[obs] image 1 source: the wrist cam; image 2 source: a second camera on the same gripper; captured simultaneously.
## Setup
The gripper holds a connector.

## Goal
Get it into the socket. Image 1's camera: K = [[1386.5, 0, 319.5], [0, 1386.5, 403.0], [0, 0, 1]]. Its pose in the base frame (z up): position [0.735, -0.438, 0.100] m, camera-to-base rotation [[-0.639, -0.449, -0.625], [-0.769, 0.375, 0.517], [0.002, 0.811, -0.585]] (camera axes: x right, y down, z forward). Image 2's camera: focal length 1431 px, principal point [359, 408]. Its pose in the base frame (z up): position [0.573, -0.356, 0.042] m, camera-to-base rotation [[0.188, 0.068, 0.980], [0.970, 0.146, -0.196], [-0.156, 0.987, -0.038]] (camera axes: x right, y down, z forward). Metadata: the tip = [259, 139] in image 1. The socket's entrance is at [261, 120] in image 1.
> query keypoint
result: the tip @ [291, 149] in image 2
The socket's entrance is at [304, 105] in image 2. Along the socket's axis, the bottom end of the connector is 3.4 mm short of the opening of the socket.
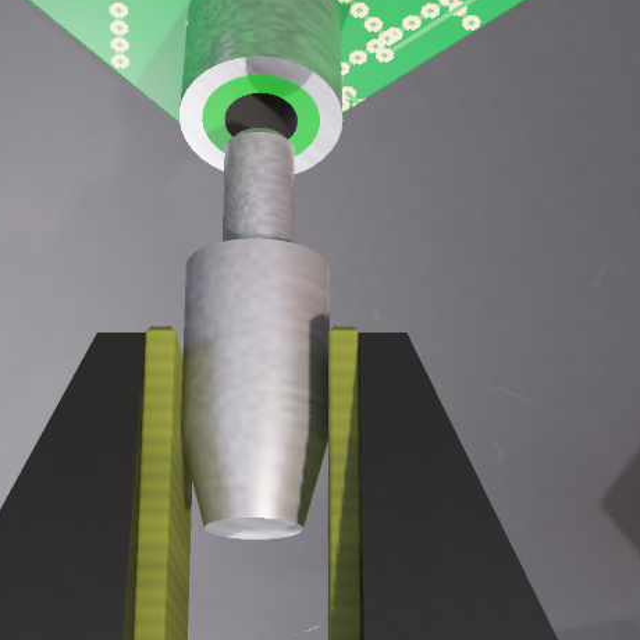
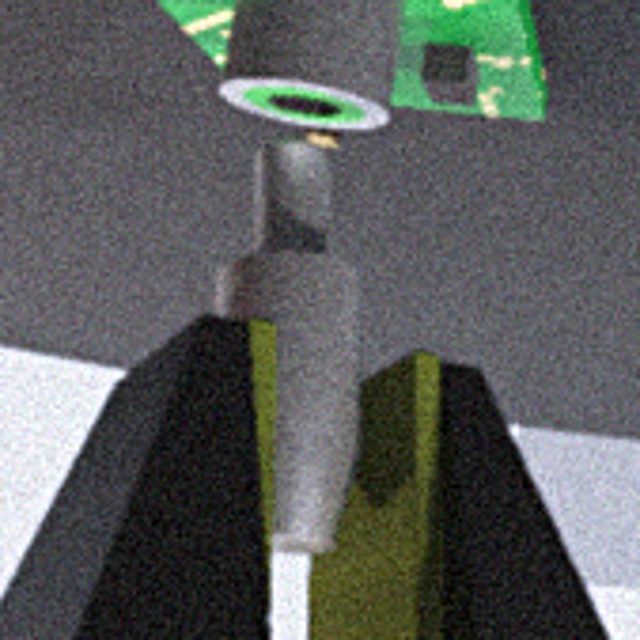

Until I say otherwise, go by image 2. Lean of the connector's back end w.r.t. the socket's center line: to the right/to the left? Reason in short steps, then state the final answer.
Tip at [291, 149]
30 mm back along its center line: [285, 527]
If it were straight, that would be at [230, 532]
The difference has a component of 52.1 px to the right
At about 13.54 px/mm, that's 52.1 / 13.54 = 3.8 mm
Its back end leans asin(3.8 / 30) = 7° that way, so its tip points to the left
=> right
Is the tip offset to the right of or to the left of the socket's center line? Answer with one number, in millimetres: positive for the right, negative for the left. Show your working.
Tip at [291, 149], socket at [304, 105]
Gap along the axis ≈ 3.4 mm
Pushed straight in, it lands at [298, 107]
Its miss has a component of 5.6 px to the left
Scale that way ≈ 12.96 px/mm
Offset = 5.6 / 12.96 = 0.4 mm
=> -0.4
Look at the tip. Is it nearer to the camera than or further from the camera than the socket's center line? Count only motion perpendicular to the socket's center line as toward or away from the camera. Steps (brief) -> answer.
Image 2: tip at [291, 149], socket at [304, 105]
Image 1: tip at [259, 139], socket at [261, 120]
Let g be the gap along the axis, d the offset away from image 2's camera, and s the offset to the right in image 2
s ≈ -0.4 mm
In image 2 it looks 3.5 mm out along the axis: 0.97 g + 0.24 d = 3.5
In image 1 it looks 1.5 mm out along the axis: 0.68 g - 0.65 d + 0.34 s = 1.5
Solving: g = 3.4 mm, d = 1.0 mm
=> further
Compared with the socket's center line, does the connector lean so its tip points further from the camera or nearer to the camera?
further
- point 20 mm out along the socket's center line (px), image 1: [254, 311]
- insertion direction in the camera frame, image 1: [0.00, -0.81, 0.58]
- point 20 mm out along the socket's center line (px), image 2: [263, 361]
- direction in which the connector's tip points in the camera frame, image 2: [0.00, -0.95, 0.31]
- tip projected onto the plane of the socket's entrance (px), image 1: [260, 110]
